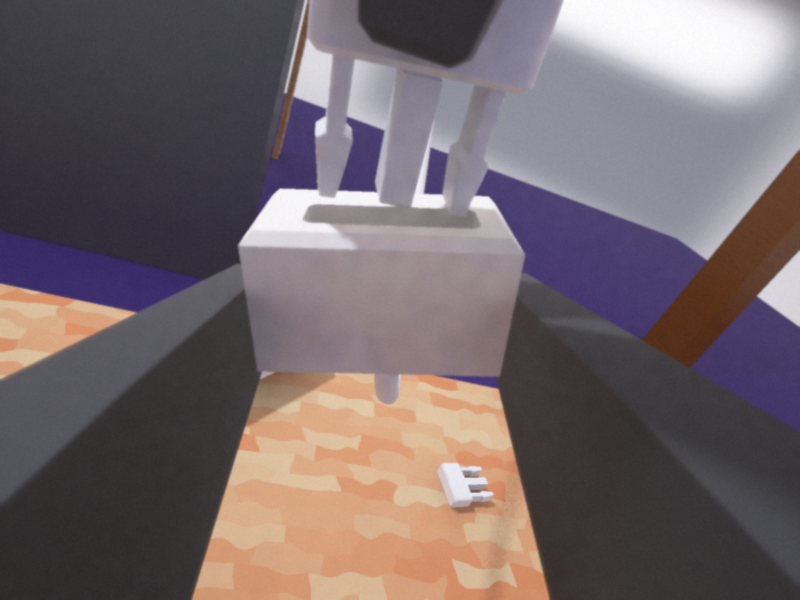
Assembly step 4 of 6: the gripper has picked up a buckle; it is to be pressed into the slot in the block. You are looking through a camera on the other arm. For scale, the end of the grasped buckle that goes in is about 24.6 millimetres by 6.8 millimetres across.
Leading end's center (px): [392, 196]
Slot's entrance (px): [392, 215]
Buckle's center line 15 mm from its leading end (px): [415, 92]
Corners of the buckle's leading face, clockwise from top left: [319, 176], [456, 196], [465, 217], [318, 196]
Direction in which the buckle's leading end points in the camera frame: [-0.21, 0.77, 0.60]
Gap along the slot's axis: 2.2 mm
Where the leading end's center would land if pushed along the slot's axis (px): [391, 210]
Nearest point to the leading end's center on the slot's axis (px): [392, 201]

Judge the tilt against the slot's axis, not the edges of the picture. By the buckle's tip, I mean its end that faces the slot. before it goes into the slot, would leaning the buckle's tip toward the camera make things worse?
no

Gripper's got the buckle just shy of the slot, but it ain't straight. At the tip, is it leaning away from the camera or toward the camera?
Away

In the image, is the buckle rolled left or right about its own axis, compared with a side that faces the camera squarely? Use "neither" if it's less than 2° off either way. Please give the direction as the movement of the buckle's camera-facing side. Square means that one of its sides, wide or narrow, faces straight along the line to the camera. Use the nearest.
Right

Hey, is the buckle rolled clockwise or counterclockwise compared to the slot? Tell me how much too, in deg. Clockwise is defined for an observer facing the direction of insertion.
Counterclockwise, 7.0°

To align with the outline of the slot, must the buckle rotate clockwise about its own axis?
Yes

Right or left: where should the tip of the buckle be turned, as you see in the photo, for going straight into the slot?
right

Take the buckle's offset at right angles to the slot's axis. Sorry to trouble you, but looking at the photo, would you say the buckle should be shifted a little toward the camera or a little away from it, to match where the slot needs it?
toward
